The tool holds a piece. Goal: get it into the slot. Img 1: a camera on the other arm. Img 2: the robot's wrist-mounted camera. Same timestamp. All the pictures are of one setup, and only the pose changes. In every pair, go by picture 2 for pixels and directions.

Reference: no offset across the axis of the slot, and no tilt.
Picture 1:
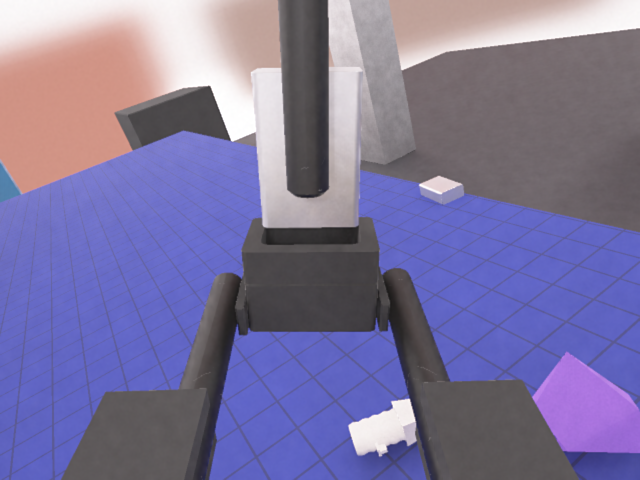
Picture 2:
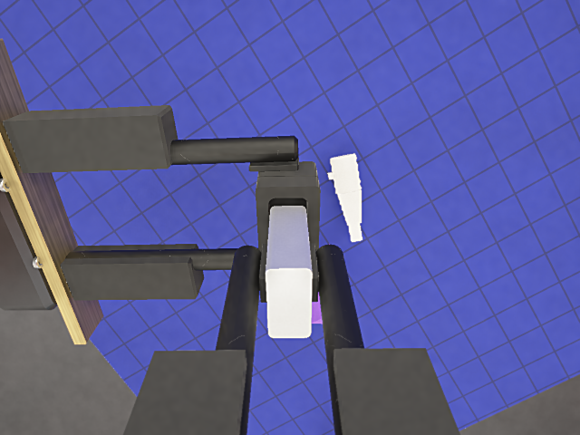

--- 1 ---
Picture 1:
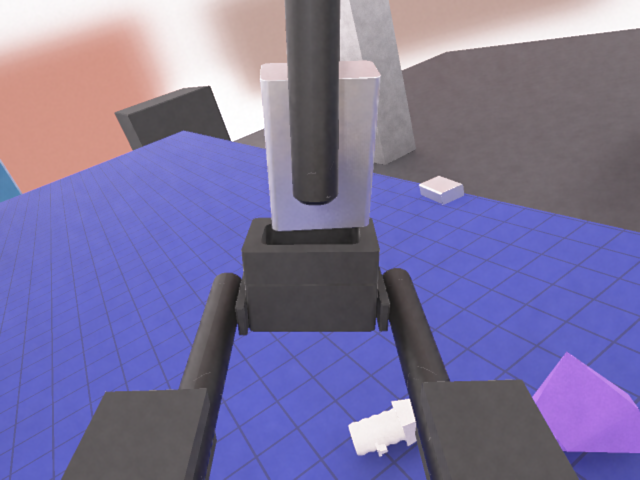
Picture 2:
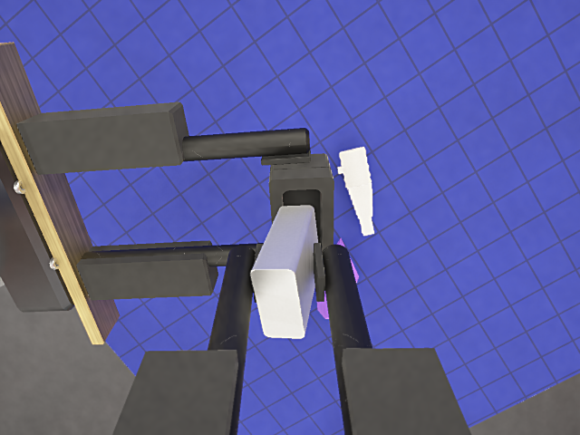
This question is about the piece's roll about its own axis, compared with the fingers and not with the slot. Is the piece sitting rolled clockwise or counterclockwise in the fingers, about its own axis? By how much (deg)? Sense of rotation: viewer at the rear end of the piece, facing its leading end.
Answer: counterclockwise, 7°
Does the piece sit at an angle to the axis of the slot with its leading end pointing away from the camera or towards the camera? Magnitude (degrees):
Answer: 0°
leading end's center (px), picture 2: x=300, y=236
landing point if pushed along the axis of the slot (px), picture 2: x=299, y=228

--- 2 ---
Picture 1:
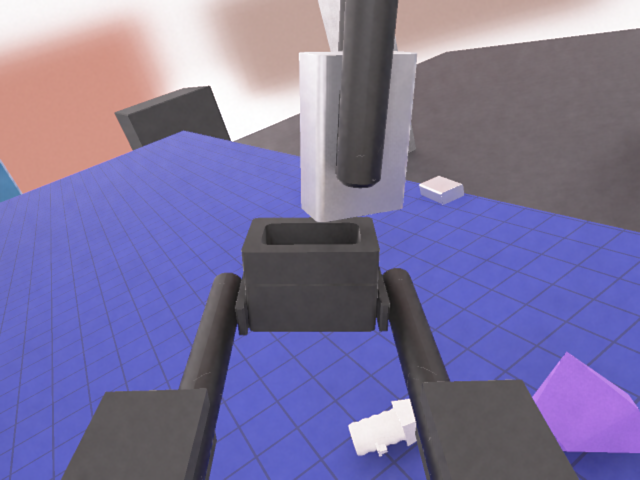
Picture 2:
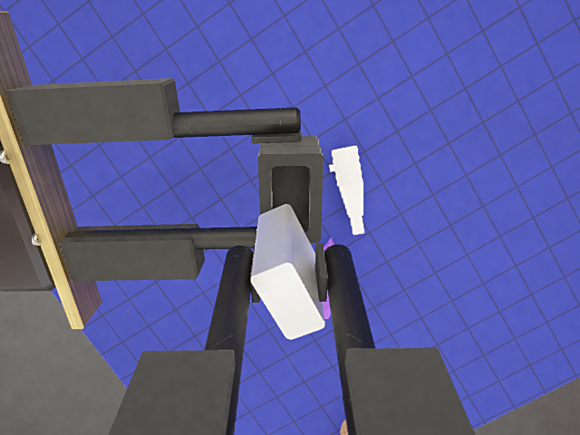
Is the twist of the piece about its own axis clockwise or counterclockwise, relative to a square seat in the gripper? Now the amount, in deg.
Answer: counterclockwise, 25°
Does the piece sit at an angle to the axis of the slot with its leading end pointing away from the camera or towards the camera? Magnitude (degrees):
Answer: towards, 1°
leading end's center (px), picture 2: x=287, y=237
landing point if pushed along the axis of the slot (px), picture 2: x=287, y=227

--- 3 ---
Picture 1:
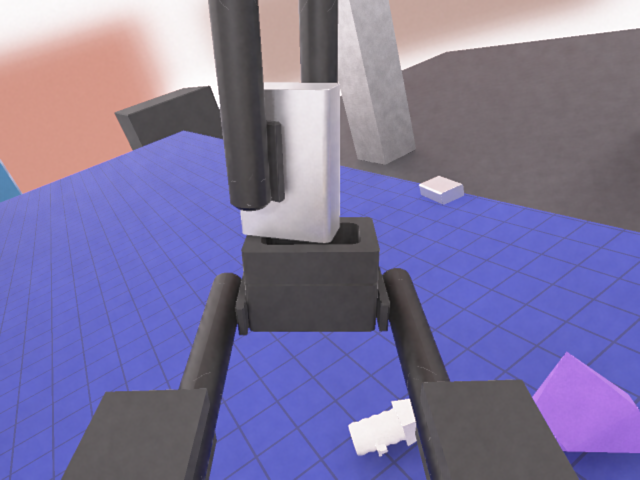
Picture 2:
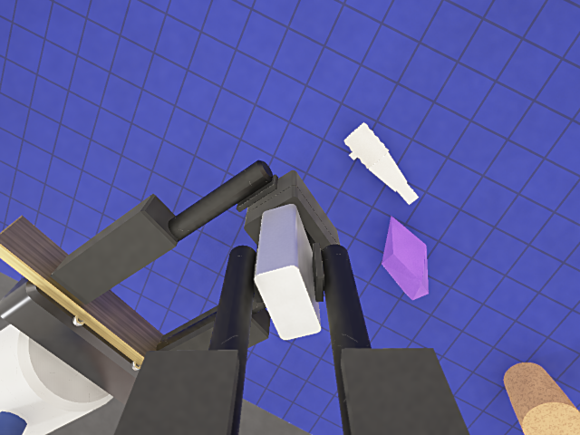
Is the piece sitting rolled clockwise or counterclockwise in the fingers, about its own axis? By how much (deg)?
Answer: counterclockwise, 17°
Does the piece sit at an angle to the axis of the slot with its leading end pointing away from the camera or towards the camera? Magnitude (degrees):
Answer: 0°
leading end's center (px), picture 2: x=288, y=236
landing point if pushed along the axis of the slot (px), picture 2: x=288, y=235

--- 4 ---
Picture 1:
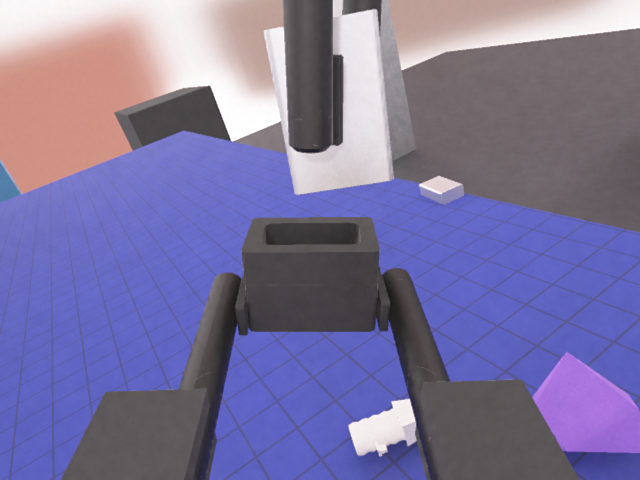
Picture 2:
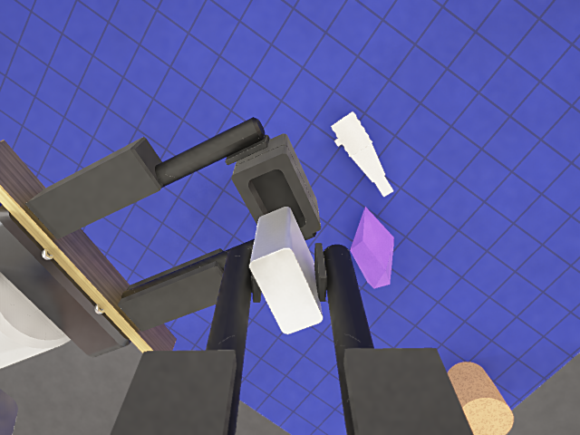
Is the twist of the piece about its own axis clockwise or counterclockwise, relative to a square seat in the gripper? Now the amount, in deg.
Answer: counterclockwise, 22°
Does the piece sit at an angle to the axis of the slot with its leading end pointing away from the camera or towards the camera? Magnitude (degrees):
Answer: away, 10°
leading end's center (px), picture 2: x=286, y=241
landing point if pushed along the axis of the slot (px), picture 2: x=286, y=222
